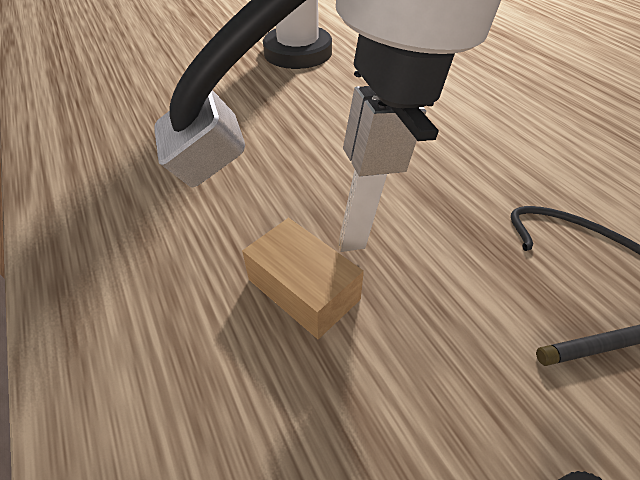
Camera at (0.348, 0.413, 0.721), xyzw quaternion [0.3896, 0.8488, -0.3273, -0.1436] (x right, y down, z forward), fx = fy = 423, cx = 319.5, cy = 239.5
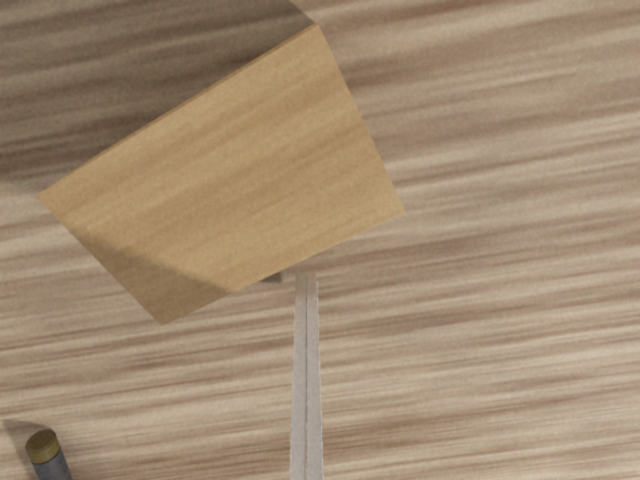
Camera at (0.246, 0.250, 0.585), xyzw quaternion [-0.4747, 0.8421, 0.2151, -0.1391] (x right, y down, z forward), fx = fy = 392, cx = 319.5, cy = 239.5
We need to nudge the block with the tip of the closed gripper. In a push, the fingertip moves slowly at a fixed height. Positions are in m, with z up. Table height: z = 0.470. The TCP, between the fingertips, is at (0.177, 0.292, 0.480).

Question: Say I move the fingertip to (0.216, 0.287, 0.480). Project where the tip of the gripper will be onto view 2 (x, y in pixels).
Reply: (253, 194)

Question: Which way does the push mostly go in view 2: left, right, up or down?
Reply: up

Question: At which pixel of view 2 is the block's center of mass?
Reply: (236, 178)

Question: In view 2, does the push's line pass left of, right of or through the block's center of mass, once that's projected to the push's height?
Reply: Through it

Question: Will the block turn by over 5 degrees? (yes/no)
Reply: no

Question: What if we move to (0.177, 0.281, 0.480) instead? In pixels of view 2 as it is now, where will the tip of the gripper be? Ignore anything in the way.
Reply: (337, 278)

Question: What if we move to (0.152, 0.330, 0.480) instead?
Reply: (257, 379)

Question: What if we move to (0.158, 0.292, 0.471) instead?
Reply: (333, 313)

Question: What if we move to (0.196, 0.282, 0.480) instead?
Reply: (304, 238)
